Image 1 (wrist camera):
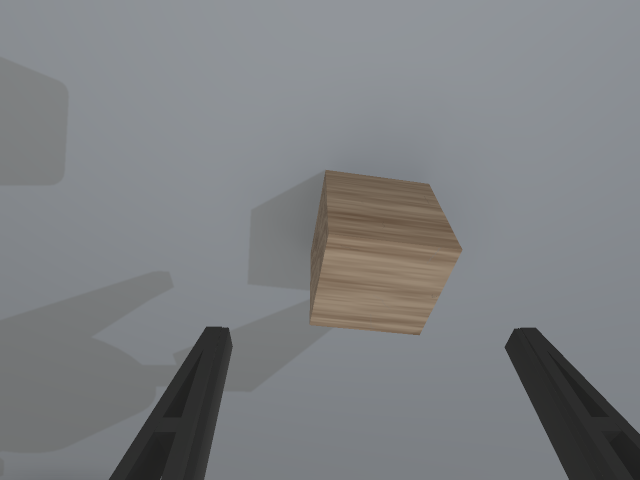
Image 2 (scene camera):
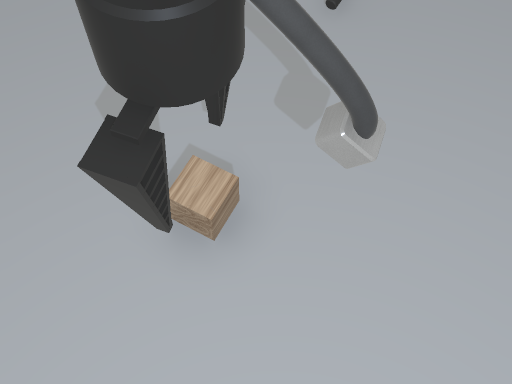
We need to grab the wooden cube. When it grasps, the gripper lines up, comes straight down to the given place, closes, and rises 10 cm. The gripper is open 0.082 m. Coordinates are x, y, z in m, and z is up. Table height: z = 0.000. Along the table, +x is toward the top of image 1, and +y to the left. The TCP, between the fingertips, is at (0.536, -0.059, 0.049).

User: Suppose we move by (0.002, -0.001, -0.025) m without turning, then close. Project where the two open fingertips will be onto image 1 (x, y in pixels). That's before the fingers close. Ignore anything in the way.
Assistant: (246, 272) and (483, 274)

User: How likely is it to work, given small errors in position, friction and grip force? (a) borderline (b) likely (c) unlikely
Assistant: b
